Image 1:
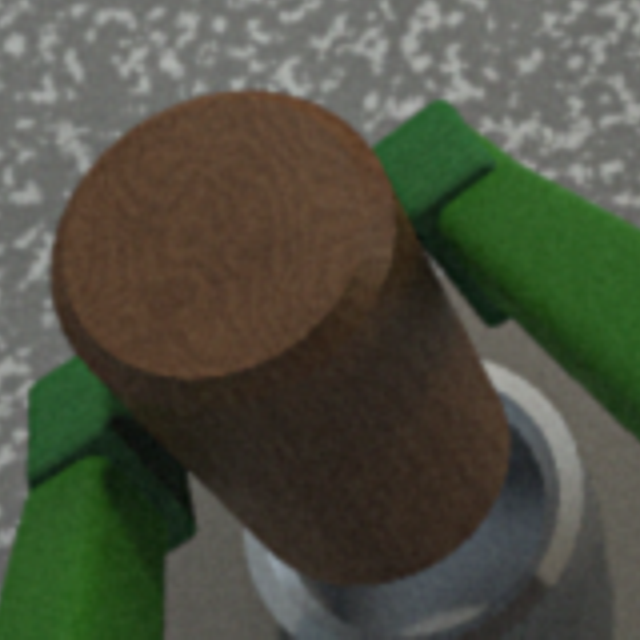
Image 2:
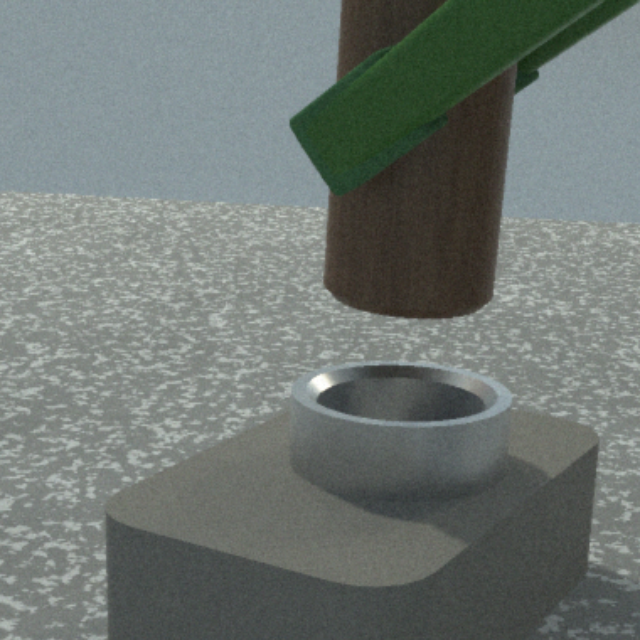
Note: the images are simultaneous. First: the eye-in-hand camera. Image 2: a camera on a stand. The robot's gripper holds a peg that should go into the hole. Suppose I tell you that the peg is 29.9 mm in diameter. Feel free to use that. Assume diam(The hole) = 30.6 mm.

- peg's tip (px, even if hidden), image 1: (374, 460)
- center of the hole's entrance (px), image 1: (410, 507)
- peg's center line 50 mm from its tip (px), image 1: (243, 278)
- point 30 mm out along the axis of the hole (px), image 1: (341, 416)
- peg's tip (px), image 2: (407, 299)
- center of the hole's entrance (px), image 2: (401, 391)
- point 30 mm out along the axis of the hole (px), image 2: (409, 226)
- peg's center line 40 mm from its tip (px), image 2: (426, 67)
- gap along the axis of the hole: 17.0 mm
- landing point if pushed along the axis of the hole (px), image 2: (402, 391)
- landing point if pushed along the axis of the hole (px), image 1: (411, 509)
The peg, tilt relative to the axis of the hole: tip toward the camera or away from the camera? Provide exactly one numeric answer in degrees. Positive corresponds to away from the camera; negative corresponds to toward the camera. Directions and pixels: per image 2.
0
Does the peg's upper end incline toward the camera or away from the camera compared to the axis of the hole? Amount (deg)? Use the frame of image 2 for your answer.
0°
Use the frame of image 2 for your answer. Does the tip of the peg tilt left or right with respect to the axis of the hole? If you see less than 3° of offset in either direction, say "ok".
ok
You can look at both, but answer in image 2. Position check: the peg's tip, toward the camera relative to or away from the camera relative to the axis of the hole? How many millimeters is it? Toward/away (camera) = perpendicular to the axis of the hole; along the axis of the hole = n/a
toward, 0.1 mm
